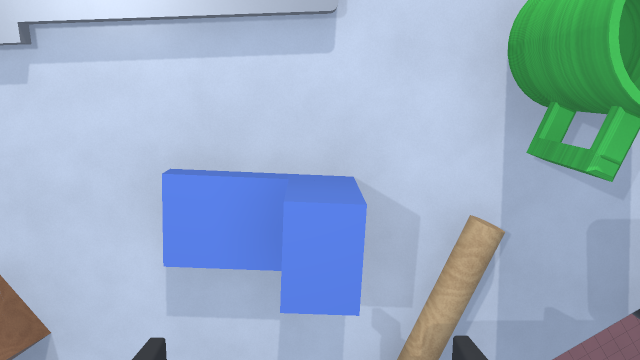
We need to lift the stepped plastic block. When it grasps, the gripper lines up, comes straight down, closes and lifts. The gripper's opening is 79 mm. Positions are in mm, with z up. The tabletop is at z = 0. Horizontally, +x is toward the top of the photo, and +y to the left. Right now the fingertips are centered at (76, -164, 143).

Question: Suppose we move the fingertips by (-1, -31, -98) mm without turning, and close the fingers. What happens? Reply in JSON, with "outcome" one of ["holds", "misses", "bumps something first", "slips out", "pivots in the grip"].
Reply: {"outcome": "bumps something first"}

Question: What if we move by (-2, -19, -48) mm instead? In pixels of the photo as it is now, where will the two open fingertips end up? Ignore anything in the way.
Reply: (256, 287) and (466, 286)

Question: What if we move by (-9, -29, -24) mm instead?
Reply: (279, 339) and (518, 337)
